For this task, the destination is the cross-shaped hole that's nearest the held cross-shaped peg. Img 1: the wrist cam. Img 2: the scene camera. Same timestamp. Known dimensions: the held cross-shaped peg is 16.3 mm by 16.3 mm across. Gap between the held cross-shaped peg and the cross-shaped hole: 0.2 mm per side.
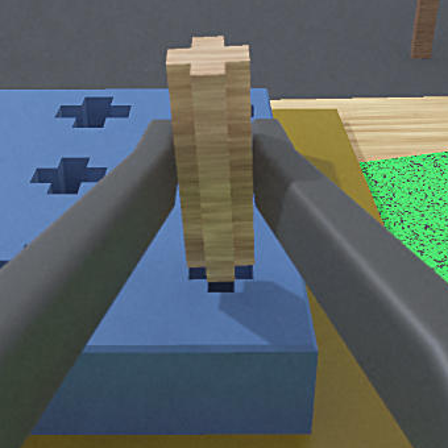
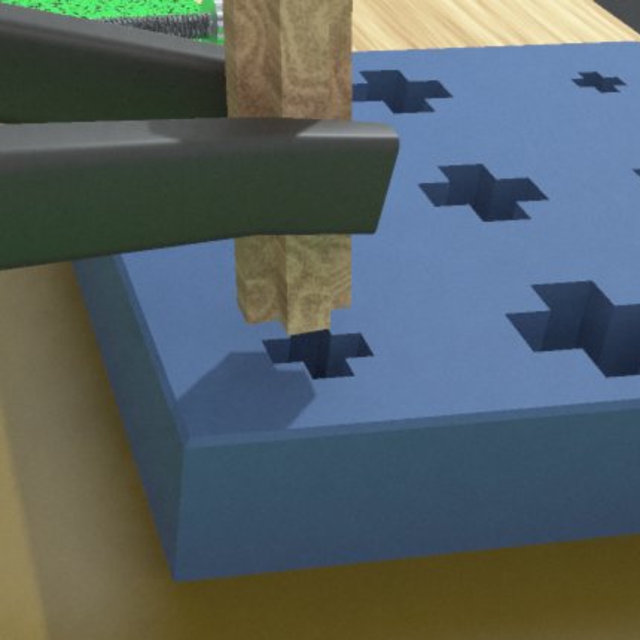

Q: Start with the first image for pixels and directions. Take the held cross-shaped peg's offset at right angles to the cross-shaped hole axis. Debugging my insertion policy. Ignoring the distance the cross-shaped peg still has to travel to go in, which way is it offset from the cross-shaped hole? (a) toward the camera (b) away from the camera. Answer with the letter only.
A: a
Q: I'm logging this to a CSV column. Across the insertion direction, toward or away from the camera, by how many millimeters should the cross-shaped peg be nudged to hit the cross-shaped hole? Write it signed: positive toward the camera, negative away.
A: -4.9
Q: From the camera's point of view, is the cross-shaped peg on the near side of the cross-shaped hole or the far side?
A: The near side.
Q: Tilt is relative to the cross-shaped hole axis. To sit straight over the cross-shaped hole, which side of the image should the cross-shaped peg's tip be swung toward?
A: Left
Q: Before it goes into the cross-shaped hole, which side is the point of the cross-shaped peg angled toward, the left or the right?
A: It's angled toward the right.
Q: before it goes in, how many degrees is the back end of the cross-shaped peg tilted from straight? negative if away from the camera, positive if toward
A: +7°
